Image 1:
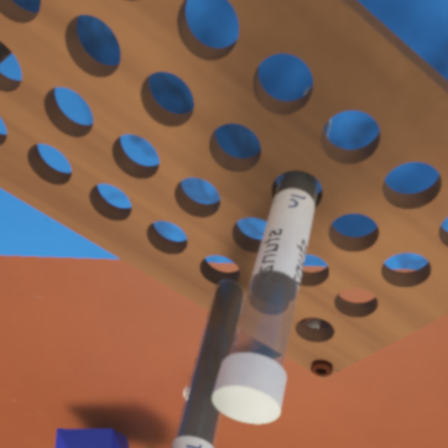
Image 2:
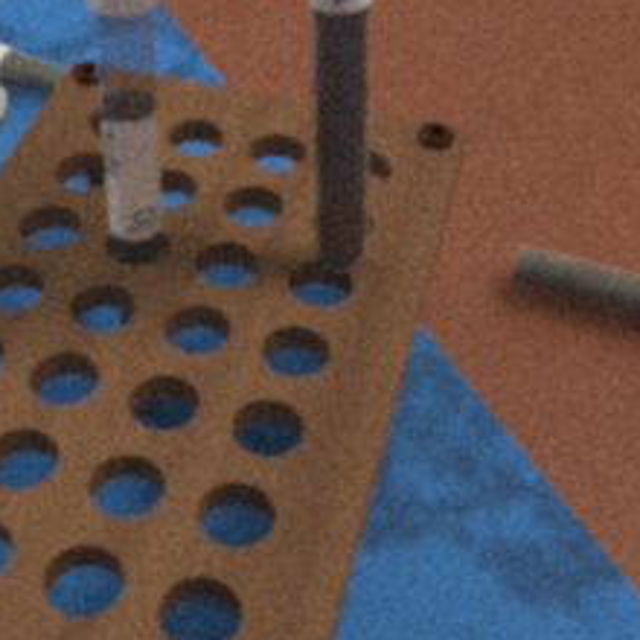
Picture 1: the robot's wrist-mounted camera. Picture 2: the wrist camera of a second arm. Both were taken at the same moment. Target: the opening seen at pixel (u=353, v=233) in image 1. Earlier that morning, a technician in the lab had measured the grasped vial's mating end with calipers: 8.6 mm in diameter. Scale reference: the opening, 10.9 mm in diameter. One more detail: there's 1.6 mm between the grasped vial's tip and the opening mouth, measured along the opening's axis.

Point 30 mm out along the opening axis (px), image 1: (341, 338)
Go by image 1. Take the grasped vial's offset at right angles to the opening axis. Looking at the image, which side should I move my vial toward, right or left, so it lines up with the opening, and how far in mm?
Right, 25.8 mm
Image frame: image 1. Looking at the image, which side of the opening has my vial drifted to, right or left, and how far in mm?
Left, 25.8 mm
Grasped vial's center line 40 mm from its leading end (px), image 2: (341, 43)
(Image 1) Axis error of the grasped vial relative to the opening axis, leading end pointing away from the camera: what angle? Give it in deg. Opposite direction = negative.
+4
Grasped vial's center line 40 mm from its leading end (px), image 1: (200, 418)
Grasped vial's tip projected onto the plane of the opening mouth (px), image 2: (340, 265)
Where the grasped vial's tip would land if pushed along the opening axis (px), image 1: (231, 285)
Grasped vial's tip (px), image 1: (230, 289)
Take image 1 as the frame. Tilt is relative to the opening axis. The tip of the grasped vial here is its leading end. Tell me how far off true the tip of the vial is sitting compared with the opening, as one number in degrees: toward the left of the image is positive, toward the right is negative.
3°
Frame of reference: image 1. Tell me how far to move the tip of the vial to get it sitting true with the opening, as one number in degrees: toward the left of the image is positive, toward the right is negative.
-3°
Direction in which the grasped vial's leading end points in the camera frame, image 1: [0.18, -0.73, 0.66]
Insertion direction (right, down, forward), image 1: [0.24, -0.76, 0.60]
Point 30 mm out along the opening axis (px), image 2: (162, 41)
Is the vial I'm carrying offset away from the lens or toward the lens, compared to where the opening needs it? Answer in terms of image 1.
It's offset away from the lens.
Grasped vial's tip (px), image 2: (341, 257)
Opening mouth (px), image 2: (167, 187)
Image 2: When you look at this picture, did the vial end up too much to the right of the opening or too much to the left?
right
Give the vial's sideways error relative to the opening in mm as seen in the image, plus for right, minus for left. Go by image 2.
+30.4 mm
